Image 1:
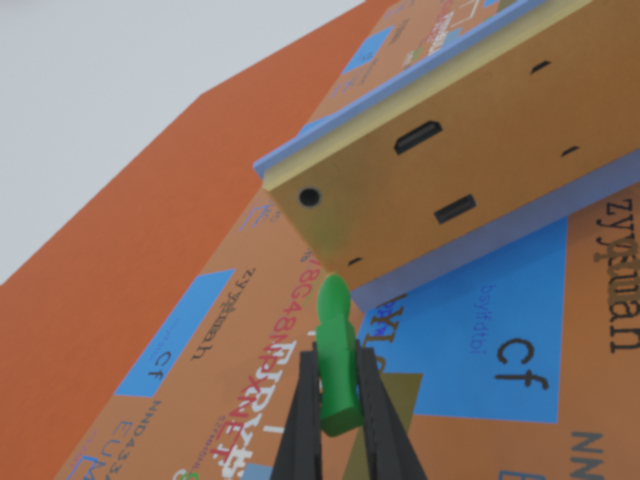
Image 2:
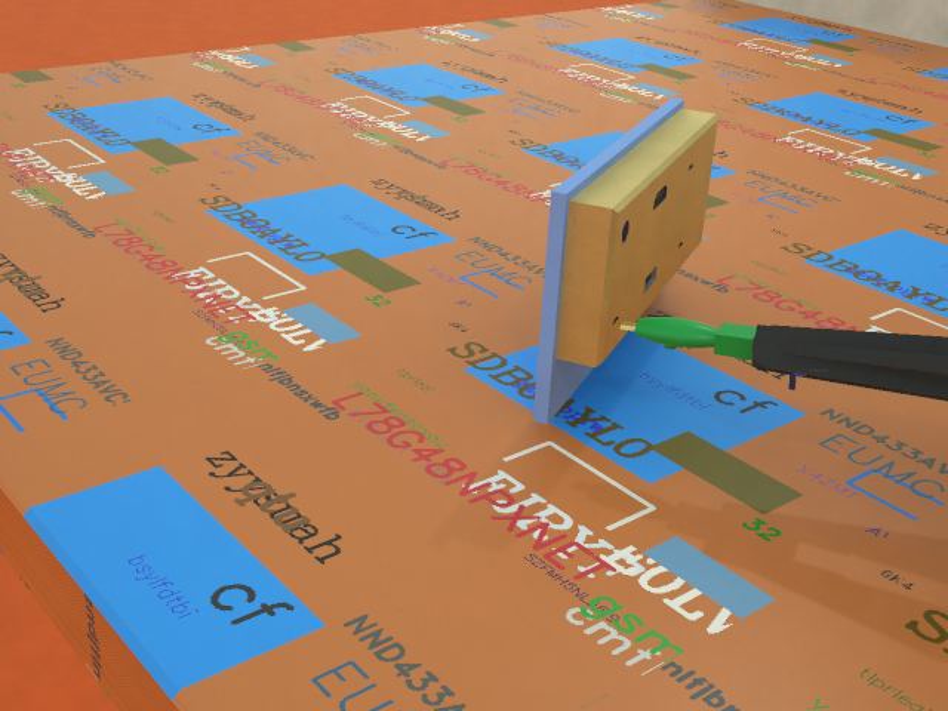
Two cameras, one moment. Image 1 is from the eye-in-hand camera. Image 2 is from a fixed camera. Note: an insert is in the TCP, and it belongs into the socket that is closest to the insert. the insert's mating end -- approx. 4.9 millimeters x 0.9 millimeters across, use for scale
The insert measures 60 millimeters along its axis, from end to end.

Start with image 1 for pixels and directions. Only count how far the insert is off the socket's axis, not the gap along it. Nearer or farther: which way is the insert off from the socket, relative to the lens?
Farther
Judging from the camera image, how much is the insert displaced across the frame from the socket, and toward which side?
7.9 mm toward the left
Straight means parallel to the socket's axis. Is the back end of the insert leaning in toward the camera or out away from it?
toward
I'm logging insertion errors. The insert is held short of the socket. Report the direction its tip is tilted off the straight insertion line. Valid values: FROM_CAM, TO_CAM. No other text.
FROM_CAM
